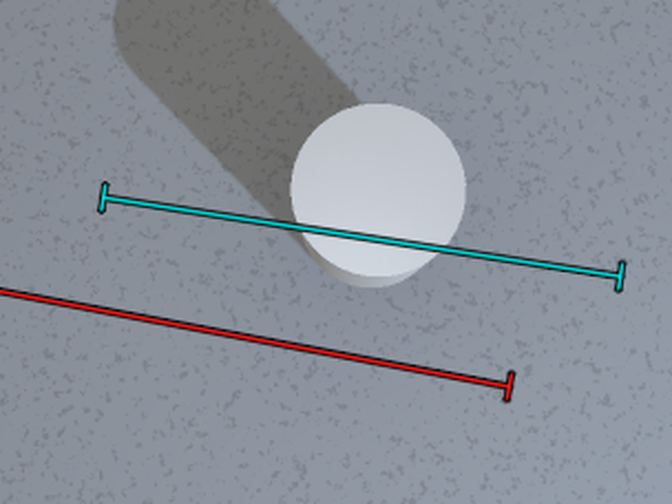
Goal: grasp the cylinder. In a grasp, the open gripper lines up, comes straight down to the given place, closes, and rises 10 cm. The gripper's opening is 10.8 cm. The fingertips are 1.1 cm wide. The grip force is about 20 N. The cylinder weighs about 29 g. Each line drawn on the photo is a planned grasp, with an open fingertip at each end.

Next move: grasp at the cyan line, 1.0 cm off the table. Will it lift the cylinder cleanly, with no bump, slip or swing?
Yes.
